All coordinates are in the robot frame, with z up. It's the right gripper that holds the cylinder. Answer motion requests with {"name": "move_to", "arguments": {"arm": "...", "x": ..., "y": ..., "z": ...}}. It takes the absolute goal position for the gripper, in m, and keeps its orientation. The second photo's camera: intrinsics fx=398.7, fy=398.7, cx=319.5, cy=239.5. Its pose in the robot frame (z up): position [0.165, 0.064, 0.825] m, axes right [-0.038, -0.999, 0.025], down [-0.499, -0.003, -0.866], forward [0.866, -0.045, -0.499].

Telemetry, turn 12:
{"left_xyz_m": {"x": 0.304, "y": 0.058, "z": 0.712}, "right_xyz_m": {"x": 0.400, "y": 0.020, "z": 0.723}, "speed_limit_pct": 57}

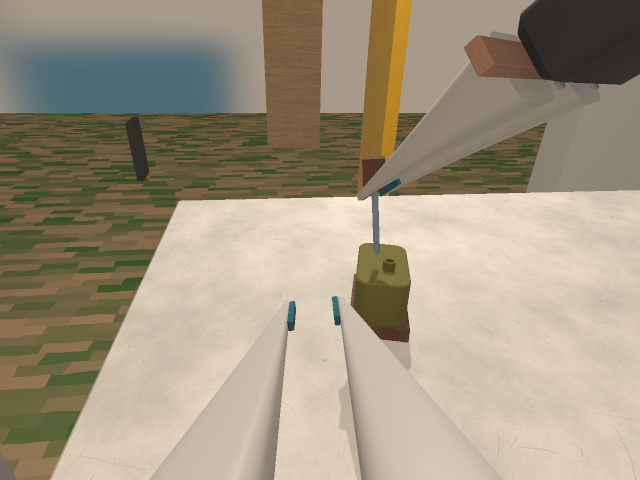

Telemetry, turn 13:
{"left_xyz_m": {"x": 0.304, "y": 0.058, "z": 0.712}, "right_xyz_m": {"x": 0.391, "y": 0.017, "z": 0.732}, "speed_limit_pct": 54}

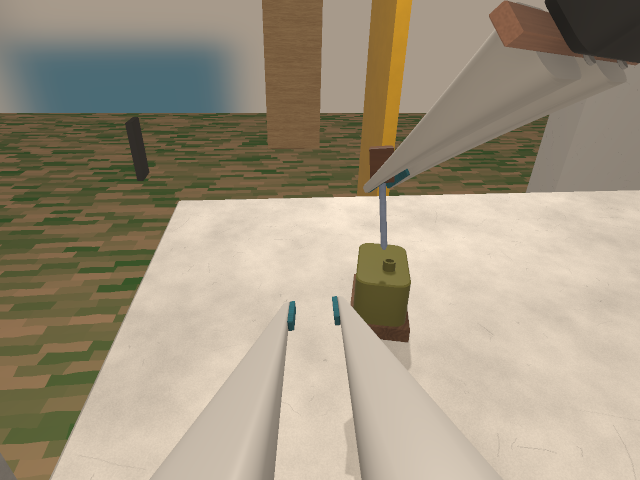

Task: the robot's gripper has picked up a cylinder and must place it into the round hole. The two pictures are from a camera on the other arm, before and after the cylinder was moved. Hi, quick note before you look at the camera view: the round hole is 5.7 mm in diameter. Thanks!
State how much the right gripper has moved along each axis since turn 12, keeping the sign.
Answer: {"x": -0.009, "y": -0.003, "z": 0.009}
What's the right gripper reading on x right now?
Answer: 0.391 m
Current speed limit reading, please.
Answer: 54%
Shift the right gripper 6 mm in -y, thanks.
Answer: {"name": "move_to", "arguments": {"arm": "right", "x": 0.391, "y": 0.011, "z": 0.732}}
